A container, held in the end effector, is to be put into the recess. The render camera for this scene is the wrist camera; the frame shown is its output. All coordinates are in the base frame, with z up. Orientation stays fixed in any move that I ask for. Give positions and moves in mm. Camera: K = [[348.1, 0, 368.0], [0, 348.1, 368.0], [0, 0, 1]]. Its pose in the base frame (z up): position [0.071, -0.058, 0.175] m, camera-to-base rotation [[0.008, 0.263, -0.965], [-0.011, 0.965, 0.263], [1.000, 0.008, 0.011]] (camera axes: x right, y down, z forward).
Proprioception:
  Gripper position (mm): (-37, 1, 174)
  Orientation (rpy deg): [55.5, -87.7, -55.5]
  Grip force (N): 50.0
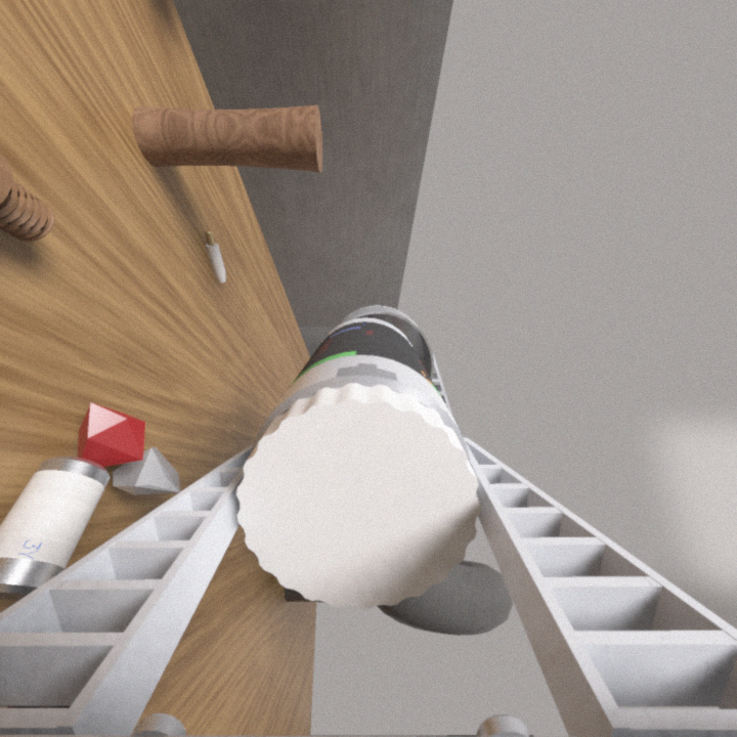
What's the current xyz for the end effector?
(-37, 1, 174)

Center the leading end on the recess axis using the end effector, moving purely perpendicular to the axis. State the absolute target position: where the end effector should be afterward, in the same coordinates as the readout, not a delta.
(-37, 1, 182)
